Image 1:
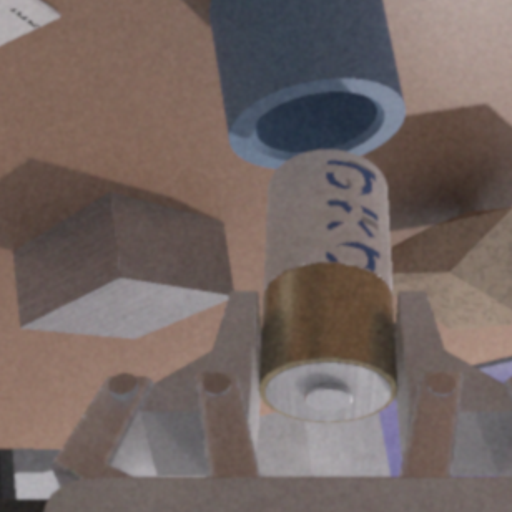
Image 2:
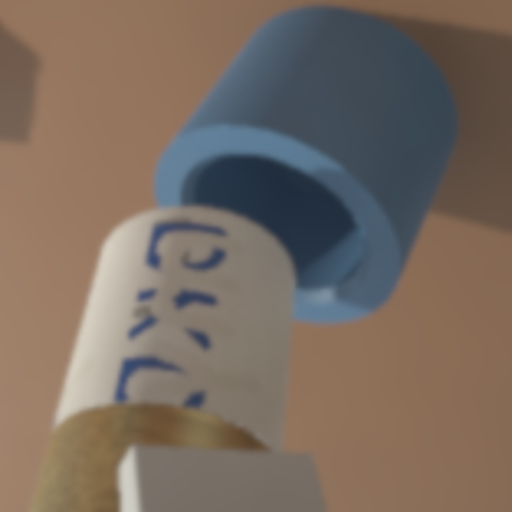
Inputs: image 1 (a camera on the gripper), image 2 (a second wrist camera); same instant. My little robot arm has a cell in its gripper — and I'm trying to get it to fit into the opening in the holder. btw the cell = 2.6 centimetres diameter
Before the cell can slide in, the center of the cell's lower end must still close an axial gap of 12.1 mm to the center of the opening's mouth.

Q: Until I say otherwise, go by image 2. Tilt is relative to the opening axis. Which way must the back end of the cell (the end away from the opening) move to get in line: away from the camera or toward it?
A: Away from the camera

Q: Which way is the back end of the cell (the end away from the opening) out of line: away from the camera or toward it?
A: Toward it

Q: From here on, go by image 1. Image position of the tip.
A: (327, 191)

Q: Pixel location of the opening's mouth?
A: (317, 128)

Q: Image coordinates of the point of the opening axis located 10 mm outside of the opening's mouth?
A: (325, 171)

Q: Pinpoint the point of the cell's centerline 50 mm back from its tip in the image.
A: (328, 394)

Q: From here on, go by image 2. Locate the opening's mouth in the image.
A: (272, 232)

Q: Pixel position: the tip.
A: (197, 274)

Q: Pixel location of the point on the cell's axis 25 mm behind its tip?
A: (169, 434)

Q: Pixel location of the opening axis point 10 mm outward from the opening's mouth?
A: (241, 284)

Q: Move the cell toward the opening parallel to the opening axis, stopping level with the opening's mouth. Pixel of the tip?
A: (237, 213)

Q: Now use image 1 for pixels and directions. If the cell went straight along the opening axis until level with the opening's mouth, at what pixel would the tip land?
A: (318, 141)

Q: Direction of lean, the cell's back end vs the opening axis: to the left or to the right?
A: left

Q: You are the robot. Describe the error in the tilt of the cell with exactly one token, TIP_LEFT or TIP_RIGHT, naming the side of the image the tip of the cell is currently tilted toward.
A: TIP_RIGHT
